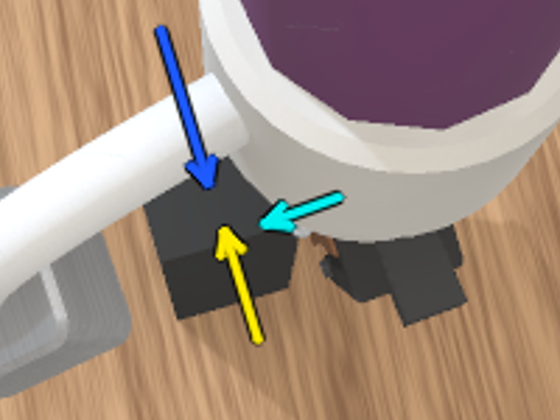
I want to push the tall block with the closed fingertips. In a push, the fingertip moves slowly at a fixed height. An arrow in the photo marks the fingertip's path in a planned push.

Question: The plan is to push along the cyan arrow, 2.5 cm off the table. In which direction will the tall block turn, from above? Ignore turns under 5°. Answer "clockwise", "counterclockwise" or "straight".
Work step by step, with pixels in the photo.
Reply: The push goes from (338, 197) to (265, 223).
In the photo, it goes mostly left.
The center of mass is at (217, 229). Projected to the push's height, it's at (218, 240).
The push's line passes through the center of mass.
Pushing left, through the center of mass, slides it with almost no turn.
Answer: straight
